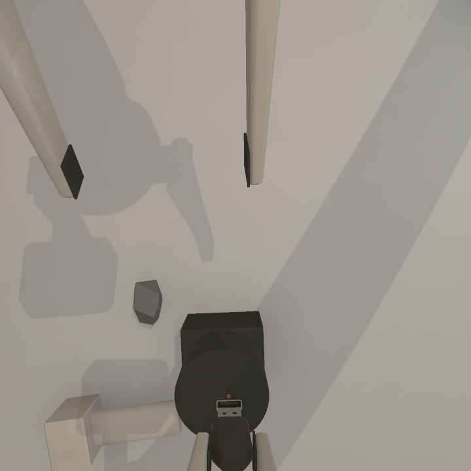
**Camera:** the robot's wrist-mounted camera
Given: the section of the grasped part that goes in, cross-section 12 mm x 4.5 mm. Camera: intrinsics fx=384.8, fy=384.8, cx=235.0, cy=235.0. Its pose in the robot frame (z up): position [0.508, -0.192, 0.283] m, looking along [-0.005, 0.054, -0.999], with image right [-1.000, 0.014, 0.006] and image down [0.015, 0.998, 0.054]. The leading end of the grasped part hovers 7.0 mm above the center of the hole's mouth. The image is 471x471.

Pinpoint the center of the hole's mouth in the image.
[229, 405]

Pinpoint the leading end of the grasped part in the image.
[229, 411]

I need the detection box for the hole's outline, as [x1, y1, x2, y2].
[217, 400, 240, 410]

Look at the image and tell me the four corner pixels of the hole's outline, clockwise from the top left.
[217, 401], [240, 400], [240, 409], [217, 410]

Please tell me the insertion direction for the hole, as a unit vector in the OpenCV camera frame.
[-0.01, -0.05, 1.00]

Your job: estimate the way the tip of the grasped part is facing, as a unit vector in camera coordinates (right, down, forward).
[-0.06, -0.10, 0.99]

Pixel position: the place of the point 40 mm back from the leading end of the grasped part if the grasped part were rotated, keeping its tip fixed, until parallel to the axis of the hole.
[228, 459]

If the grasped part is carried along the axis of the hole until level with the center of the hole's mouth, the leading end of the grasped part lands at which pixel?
[229, 404]

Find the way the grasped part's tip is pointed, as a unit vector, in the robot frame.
[0.05, -0.04, -1.00]

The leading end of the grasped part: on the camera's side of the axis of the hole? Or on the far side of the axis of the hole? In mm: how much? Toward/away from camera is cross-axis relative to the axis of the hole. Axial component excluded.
Camera's side, 0.4 mm

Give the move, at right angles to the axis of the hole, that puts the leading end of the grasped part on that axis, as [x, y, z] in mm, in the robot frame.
[0.1, 0.4, 0.0]

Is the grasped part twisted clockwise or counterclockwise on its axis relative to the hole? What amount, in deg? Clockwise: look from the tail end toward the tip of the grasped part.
Clockwise, 3°

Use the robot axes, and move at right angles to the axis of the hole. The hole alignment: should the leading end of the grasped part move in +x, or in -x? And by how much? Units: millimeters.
+x, 0.1 mm

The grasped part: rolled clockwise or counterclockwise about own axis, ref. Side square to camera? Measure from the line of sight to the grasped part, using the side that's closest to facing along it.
Clockwise

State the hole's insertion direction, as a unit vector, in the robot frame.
[0.00, 0.00, -1.00]

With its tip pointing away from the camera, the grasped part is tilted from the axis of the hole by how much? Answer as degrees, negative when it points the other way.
-2

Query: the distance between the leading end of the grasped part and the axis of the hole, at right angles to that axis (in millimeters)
0.4 mm
